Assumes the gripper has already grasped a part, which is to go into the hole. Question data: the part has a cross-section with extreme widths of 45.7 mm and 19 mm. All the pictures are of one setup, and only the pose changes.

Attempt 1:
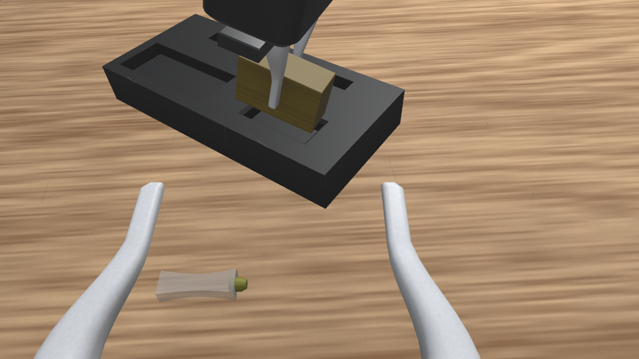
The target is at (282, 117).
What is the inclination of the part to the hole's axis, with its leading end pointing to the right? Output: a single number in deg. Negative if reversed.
-12
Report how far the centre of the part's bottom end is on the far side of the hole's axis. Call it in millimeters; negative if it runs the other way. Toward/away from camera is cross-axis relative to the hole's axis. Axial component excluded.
-12
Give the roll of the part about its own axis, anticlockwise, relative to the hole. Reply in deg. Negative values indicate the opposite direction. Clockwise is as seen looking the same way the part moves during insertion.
12
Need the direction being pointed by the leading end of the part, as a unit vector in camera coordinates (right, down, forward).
[-0.20, 0.61, 0.77]
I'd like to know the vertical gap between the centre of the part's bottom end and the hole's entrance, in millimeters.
17 mm

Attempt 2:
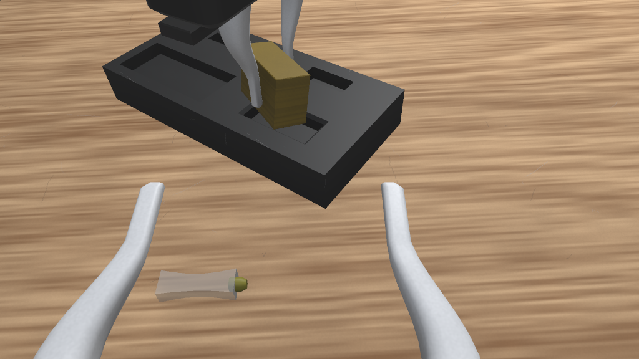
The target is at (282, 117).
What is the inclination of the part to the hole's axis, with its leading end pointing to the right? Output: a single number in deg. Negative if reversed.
-9
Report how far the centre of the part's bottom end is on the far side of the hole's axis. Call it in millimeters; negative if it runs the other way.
-5
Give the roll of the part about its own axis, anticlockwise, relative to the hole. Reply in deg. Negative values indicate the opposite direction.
-26
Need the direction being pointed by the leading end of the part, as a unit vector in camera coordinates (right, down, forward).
[-0.10, 0.78, 0.61]
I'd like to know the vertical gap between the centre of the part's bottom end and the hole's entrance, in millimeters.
13 mm

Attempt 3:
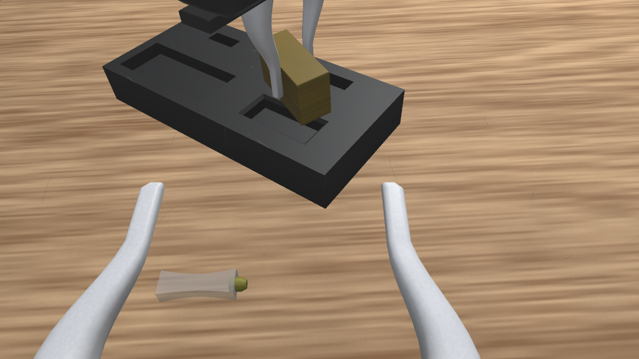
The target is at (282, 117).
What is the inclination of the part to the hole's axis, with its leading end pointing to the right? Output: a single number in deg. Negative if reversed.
2
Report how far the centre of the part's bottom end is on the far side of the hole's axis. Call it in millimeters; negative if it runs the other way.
3
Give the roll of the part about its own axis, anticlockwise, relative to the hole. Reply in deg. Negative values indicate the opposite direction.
-24
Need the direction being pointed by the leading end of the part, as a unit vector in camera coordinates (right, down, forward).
[0.05, 0.61, 0.79]
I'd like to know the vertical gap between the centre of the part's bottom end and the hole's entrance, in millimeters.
12 mm

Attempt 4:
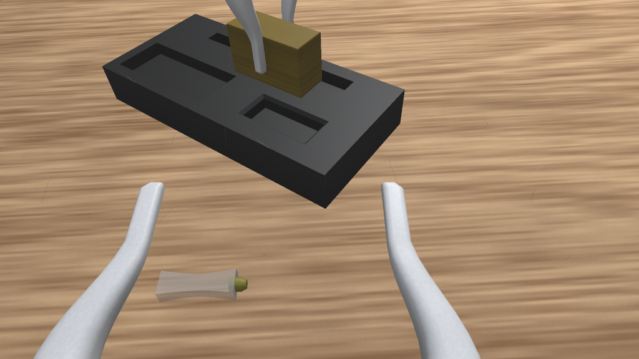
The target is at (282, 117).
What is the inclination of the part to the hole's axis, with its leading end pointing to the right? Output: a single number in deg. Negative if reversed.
0
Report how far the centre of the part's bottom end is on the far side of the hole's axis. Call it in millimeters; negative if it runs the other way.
0
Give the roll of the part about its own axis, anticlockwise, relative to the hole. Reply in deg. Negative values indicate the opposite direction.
0
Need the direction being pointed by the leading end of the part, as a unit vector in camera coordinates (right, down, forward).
[0.03, 0.68, 0.74]
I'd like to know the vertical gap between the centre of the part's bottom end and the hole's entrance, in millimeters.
29 mm

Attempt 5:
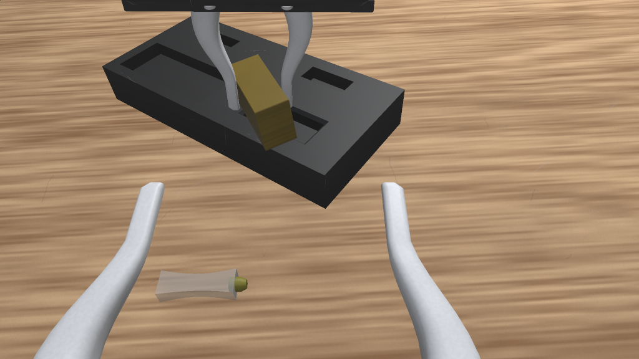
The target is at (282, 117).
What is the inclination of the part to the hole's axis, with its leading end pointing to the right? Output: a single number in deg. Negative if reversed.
5
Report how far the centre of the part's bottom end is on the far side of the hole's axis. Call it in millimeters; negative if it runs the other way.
-4
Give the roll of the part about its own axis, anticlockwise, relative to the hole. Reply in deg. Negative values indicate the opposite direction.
-30
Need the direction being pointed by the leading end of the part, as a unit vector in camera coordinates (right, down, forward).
[0.11, 0.62, 0.78]
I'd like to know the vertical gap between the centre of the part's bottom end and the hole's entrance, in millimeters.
2 mm

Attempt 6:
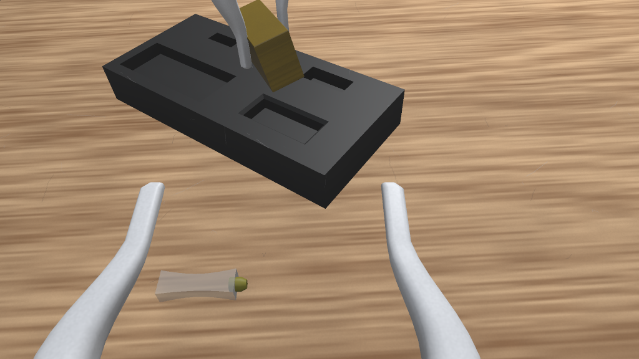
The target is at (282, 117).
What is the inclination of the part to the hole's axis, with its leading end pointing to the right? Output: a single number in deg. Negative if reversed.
13
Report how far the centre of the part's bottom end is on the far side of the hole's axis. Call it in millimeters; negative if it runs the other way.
12
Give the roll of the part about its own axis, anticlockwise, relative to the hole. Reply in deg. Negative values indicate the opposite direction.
-30
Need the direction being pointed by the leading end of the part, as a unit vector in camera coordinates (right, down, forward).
[0.25, 0.64, 0.73]
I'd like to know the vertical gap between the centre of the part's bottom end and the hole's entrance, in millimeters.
28 mm

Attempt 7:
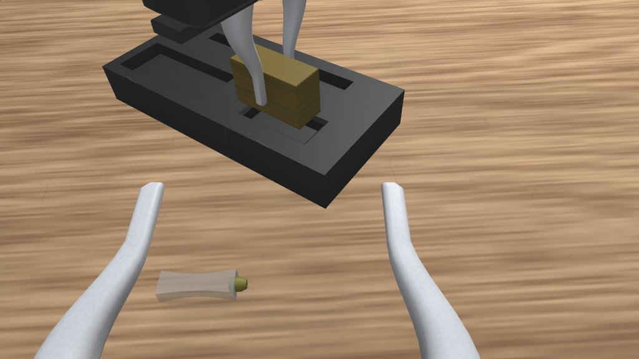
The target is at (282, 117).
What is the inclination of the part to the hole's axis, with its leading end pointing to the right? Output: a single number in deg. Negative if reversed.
0
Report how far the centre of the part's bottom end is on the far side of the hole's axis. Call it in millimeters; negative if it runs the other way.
-3
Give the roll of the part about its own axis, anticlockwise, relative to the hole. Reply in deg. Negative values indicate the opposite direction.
-2
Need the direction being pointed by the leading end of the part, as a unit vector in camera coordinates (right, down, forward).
[0.03, 0.67, 0.74]
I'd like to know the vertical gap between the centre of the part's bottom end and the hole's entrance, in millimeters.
11 mm

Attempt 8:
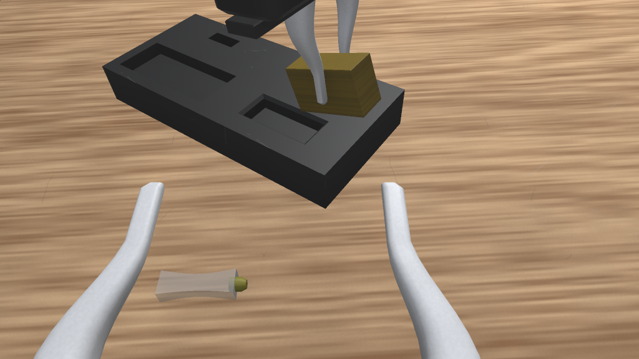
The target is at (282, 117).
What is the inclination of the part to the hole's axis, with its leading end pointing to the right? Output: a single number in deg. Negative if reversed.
15
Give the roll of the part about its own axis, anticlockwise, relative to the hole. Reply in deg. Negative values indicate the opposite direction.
0
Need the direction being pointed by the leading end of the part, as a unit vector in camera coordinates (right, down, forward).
[0.30, 0.76, 0.58]
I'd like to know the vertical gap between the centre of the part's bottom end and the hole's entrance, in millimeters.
7 mm
